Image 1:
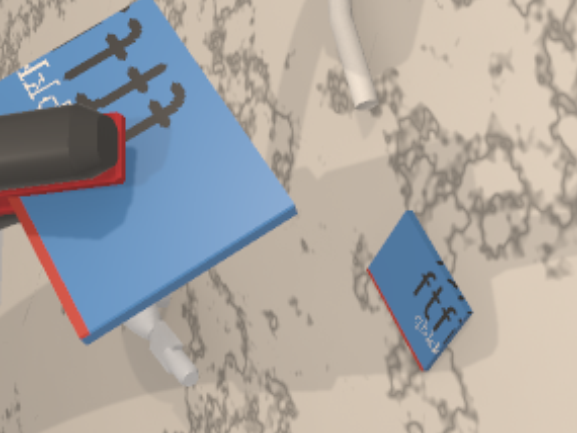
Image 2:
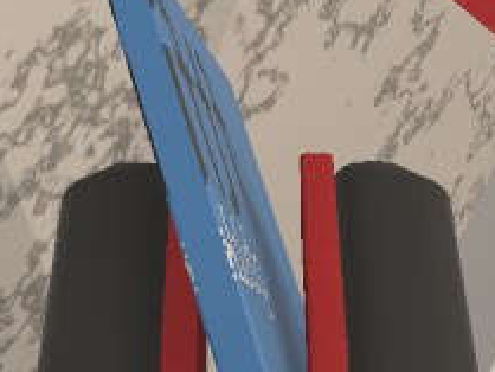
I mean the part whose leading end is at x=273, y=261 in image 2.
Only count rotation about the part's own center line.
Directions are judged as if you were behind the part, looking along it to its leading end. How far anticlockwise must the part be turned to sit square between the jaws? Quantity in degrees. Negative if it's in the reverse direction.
-17.5
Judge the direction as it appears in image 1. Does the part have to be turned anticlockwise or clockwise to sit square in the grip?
Anticlockwise
